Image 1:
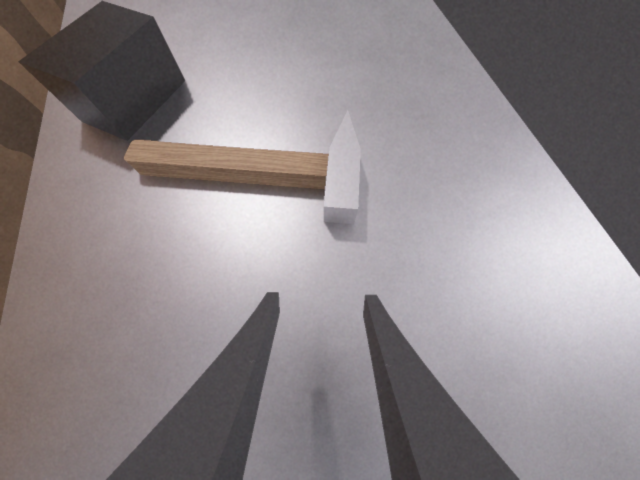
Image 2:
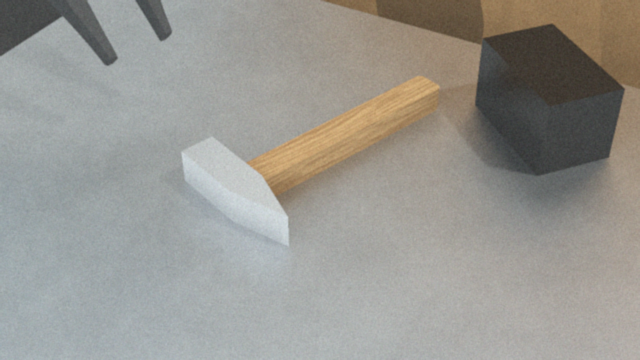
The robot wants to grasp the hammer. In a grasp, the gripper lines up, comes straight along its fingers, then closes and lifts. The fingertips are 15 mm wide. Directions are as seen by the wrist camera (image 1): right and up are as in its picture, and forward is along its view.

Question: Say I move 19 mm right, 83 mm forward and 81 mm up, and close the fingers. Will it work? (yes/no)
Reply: yes
